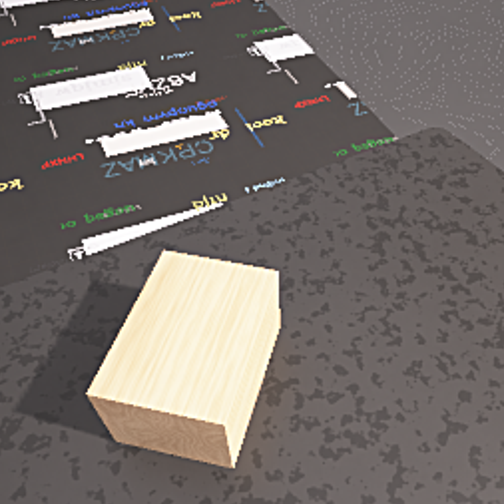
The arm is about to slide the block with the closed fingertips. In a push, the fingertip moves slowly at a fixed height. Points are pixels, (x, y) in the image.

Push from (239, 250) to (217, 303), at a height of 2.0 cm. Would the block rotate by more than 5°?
No
